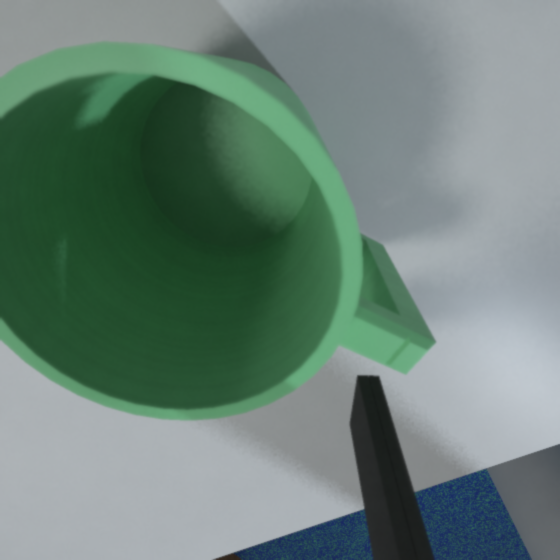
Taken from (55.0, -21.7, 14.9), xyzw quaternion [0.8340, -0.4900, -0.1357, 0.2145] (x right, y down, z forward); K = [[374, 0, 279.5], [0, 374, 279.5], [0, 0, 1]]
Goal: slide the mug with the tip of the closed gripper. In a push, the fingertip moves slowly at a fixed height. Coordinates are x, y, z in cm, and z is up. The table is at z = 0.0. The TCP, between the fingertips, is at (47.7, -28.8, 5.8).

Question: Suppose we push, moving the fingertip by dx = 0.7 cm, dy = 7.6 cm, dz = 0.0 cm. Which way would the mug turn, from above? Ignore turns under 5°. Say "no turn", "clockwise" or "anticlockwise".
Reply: clockwise

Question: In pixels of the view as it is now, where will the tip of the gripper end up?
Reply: (157, 289)

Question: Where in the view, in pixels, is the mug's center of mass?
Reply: (229, 205)

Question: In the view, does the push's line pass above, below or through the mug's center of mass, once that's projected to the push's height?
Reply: Below it

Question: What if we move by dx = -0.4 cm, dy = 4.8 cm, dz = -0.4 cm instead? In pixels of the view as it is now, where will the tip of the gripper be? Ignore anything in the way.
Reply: (233, 345)

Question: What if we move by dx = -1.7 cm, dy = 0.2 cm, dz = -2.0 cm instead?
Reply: (325, 385)

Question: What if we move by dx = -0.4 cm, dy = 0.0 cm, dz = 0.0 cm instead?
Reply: (356, 405)

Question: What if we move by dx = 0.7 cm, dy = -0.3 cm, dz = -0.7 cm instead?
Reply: (379, 376)

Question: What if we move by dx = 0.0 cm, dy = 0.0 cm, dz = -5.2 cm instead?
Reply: (343, 312)

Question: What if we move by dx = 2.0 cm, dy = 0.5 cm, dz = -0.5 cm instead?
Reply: (383, 342)
